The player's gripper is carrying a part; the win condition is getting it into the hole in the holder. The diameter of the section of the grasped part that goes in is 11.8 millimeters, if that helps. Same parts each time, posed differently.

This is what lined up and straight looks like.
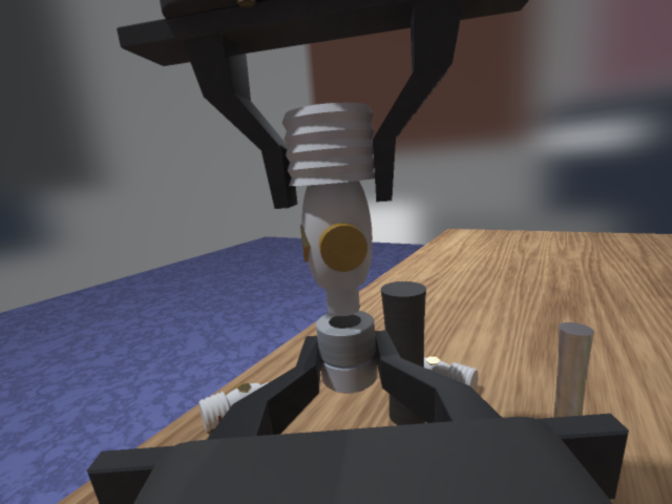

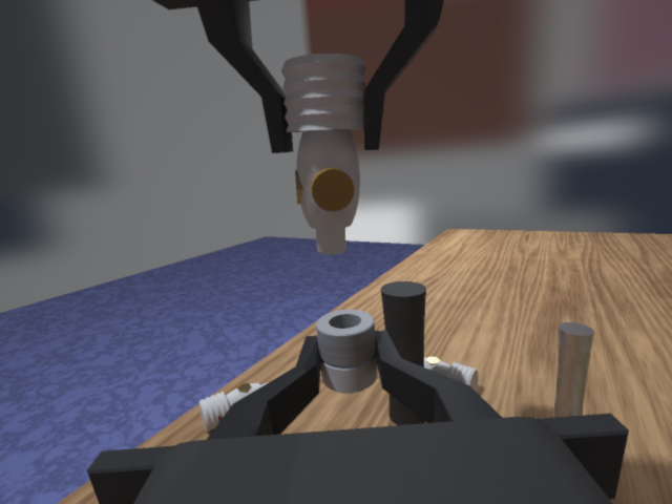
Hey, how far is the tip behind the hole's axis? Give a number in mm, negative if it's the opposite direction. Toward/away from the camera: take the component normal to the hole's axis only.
19

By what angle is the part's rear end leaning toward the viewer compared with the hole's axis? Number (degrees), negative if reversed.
5.2

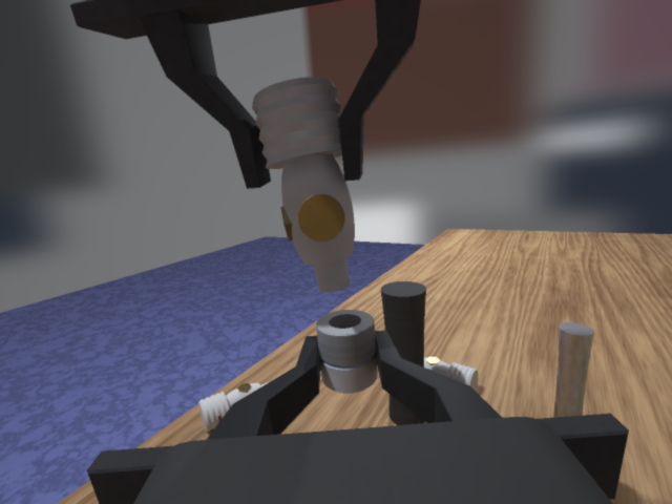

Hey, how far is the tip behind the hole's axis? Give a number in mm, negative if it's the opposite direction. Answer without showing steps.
2

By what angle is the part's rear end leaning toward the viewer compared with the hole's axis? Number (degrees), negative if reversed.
-4.2

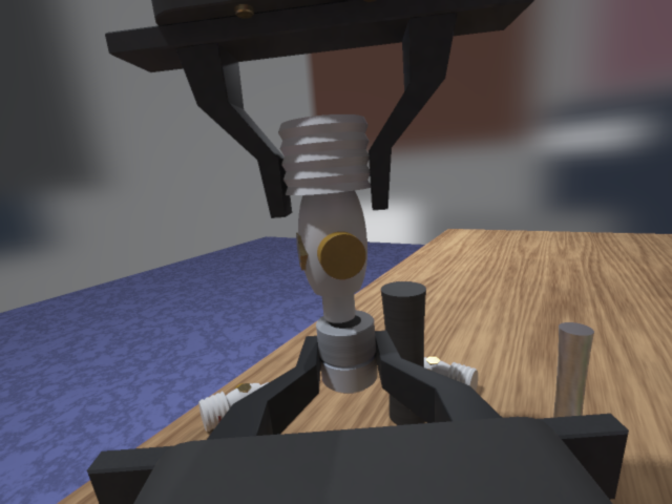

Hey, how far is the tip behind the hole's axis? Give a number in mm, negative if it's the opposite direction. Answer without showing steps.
1

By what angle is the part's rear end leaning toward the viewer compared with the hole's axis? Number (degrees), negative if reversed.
0.0

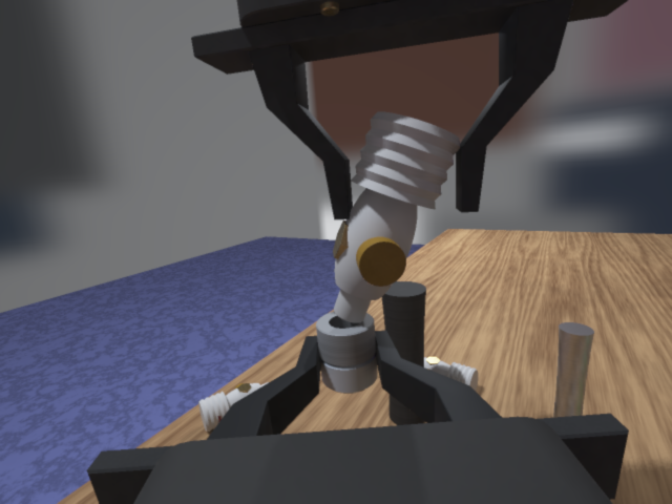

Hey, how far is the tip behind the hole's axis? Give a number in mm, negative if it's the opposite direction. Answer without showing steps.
0

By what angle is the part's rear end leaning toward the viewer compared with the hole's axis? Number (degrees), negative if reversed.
3.1

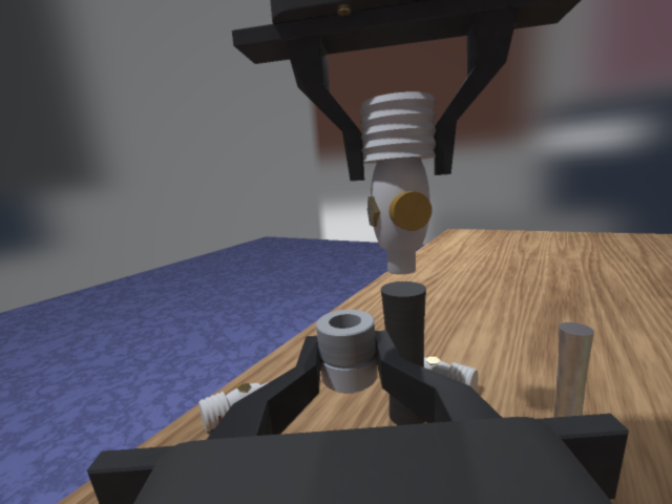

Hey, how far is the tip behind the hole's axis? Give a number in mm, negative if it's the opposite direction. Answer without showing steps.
25

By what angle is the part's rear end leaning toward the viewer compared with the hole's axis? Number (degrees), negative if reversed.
-2.4

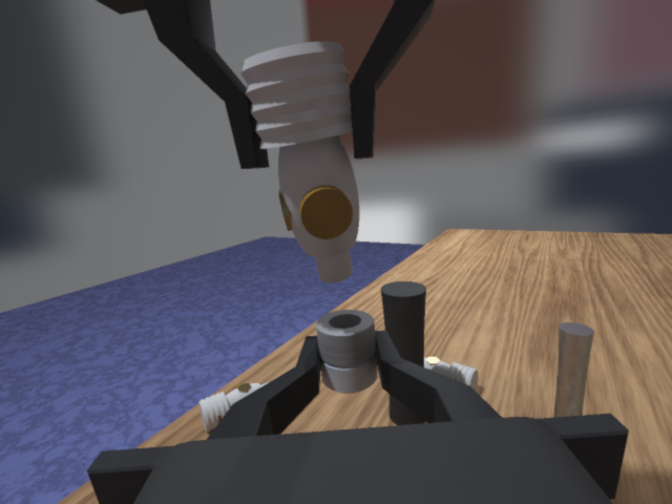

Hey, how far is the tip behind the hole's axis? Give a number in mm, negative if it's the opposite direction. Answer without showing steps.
-2

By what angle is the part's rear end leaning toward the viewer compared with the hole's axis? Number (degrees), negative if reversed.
8.7

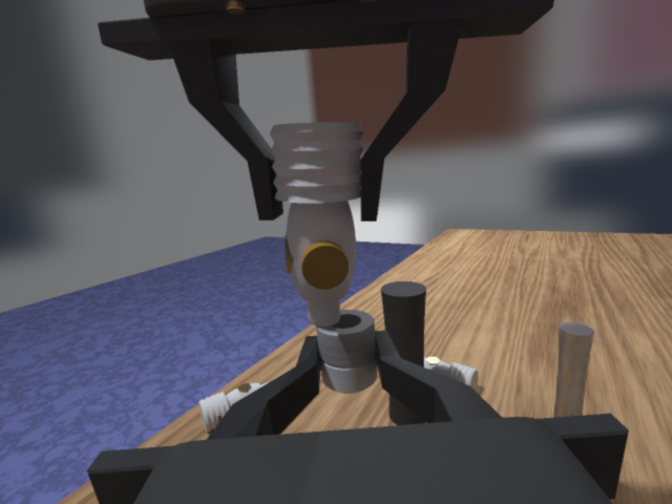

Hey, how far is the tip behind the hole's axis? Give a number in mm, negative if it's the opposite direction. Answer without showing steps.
2

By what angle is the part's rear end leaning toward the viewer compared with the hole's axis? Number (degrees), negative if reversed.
4.6
